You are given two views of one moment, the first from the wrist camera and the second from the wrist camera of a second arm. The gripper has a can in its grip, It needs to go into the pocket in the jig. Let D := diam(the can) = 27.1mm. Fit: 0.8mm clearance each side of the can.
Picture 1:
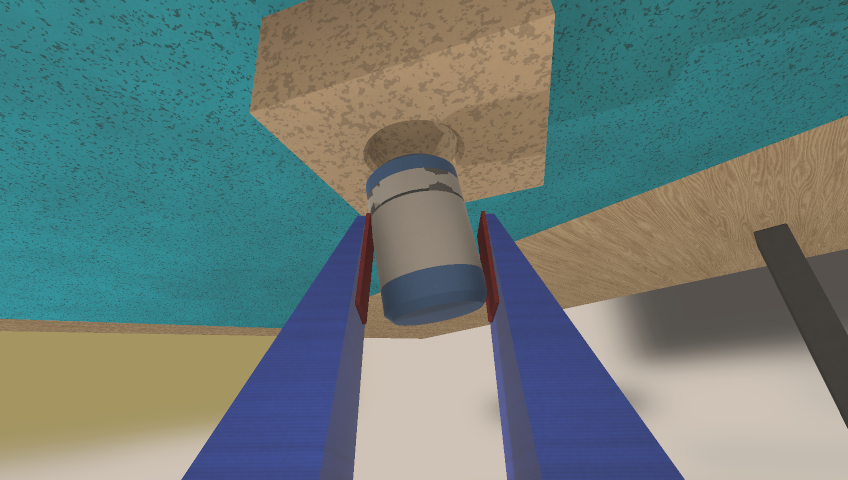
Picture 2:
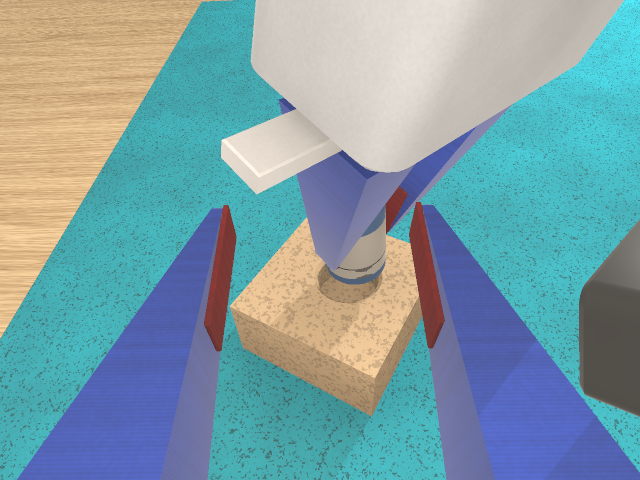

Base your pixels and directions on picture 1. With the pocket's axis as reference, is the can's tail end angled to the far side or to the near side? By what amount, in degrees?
0 deg
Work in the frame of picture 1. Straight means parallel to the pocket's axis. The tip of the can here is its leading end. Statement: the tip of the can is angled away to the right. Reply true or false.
false
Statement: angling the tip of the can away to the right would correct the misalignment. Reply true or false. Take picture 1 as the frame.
true
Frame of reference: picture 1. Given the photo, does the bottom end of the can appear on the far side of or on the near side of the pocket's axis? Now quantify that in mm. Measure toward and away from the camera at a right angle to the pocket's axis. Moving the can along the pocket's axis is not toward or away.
Near side, 2.9 mm
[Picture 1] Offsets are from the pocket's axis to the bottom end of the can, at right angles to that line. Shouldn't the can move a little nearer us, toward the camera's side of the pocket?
No
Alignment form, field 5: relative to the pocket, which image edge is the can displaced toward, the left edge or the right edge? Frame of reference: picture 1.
Left edge
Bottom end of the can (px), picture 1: [410, 178]
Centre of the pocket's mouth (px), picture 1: [414, 155]
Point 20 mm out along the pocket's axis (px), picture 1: [419, 211]
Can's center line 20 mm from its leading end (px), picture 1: [422, 238]
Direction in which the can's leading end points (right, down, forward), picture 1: [-0.19, -0.90, 0.38]
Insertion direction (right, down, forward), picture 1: [-0.09, -0.92, 0.38]
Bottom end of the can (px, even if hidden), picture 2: [355, 262]
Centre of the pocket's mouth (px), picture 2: [348, 275]
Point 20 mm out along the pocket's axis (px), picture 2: [348, 246]
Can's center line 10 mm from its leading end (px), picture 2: [354, 248]
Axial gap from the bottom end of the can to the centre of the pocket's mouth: 10.2 mm
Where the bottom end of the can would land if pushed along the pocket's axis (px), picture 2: [355, 276]
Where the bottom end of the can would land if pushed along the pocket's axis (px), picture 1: [407, 150]
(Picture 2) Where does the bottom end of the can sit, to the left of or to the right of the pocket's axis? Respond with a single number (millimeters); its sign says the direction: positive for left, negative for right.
-3.4
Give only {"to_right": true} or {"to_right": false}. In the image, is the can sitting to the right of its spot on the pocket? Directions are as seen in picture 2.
{"to_right": true}
